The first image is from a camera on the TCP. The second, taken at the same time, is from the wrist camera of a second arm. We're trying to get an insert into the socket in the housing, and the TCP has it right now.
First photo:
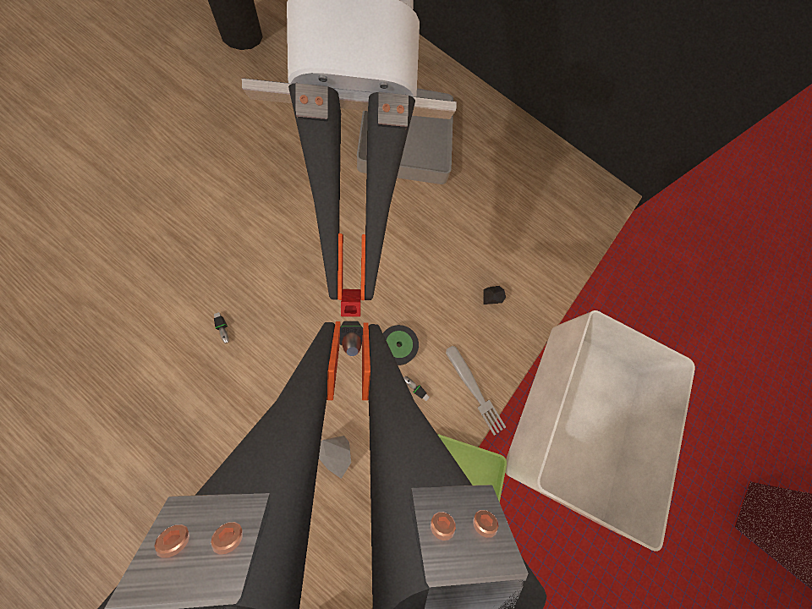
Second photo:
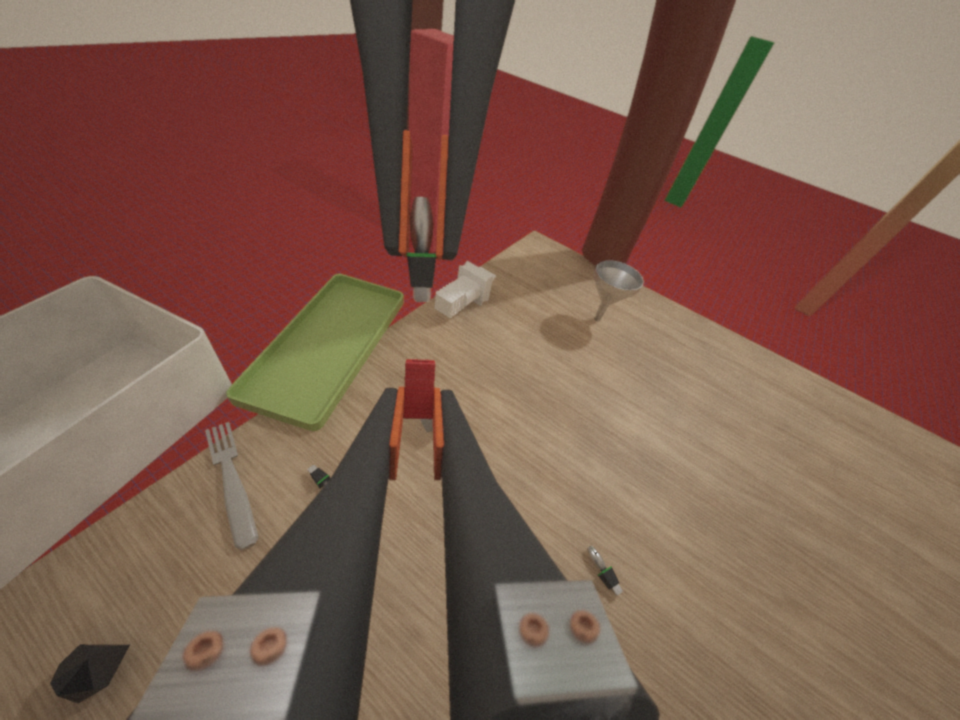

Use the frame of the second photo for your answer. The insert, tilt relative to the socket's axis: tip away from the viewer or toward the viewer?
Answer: Away
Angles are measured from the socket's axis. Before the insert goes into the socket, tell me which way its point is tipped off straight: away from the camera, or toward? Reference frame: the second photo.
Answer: Away
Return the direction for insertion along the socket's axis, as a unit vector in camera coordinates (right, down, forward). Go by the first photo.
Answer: [-0.13, -0.39, 0.91]
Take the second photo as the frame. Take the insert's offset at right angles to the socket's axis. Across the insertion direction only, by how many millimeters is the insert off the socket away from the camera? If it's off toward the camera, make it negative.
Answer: -2.3 mm
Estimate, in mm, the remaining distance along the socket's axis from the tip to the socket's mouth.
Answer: 25.1 mm
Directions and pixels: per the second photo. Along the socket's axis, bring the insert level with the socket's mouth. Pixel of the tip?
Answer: [419, 361]
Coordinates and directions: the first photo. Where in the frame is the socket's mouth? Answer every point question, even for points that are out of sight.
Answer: [350, 309]
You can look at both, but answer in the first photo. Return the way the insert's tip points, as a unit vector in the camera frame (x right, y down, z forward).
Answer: [-0.18, -0.25, 0.95]
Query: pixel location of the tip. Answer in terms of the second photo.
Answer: [421, 301]
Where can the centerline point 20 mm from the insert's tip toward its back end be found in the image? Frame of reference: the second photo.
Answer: [421, 250]
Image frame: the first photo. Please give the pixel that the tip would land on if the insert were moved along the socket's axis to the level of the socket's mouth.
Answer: [351, 306]
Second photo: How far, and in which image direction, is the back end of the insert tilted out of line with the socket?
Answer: 3° to the left
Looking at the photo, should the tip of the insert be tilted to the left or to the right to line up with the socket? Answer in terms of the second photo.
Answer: To the left.
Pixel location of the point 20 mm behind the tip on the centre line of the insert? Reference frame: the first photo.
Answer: [351, 336]
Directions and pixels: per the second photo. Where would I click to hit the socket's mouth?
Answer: [420, 360]
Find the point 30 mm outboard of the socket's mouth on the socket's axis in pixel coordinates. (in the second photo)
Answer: [423, 289]
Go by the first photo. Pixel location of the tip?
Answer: [350, 324]
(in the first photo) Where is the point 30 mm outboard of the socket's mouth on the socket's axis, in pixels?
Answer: [349, 332]
